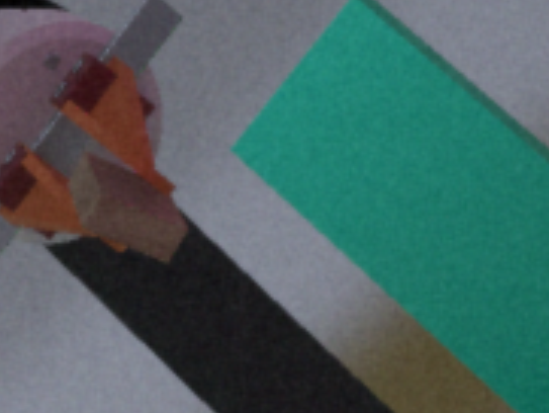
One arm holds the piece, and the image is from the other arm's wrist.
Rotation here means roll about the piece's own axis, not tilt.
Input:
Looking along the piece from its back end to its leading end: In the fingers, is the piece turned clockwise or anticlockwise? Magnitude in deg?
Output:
Clockwise, 13°
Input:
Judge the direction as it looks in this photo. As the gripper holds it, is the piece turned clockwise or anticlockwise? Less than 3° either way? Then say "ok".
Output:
Anticlockwise
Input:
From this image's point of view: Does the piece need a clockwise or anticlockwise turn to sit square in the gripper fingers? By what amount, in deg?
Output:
Clockwise, 13°
